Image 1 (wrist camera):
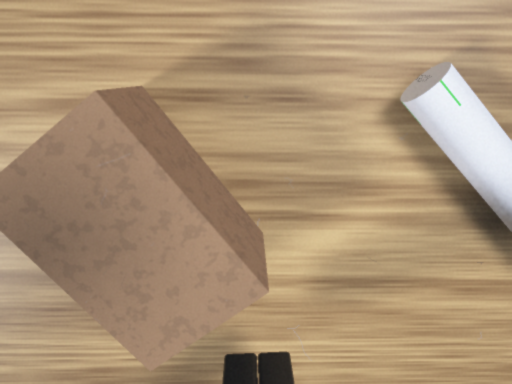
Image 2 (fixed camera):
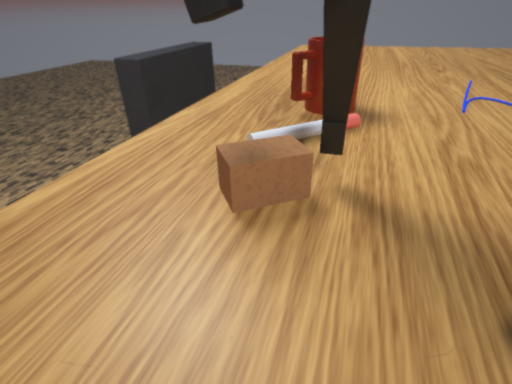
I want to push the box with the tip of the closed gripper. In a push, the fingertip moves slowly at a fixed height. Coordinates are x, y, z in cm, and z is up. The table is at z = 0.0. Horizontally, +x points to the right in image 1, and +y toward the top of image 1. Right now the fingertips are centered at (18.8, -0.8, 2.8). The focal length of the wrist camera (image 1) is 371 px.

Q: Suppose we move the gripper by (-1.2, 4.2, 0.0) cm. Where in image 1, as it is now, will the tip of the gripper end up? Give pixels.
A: (213, 250)

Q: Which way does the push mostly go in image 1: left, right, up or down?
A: up

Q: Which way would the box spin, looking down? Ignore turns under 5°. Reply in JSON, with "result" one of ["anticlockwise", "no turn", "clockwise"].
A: {"result": "anticlockwise"}
